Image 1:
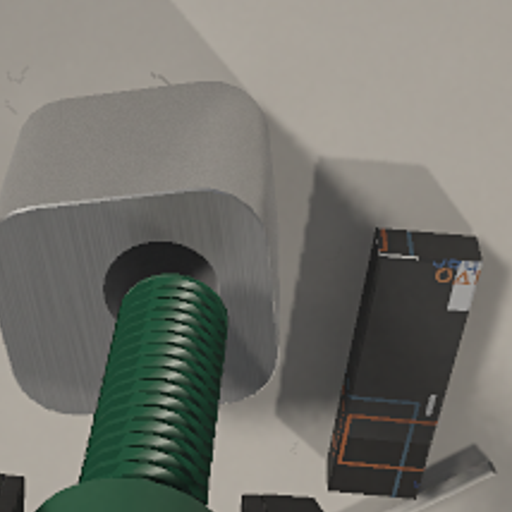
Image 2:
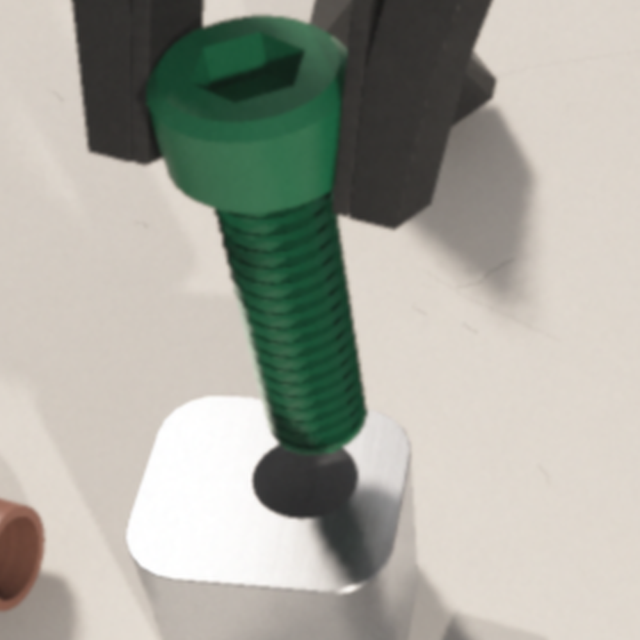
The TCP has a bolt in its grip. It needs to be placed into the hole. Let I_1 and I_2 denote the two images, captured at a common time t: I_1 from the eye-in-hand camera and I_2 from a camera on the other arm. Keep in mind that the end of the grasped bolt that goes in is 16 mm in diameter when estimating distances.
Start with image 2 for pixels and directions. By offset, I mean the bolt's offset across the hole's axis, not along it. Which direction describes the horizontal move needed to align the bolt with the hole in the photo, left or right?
Left
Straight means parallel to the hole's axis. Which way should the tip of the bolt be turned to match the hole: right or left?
Left
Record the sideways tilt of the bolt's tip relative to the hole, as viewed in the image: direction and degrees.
Right, 2°
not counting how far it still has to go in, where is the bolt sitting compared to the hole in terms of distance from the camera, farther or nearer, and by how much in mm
farther, 1.6 mm
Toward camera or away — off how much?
1.6 mm away from the camera.
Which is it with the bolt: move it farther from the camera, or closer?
Move it closer to the camera, 1.6 mm.
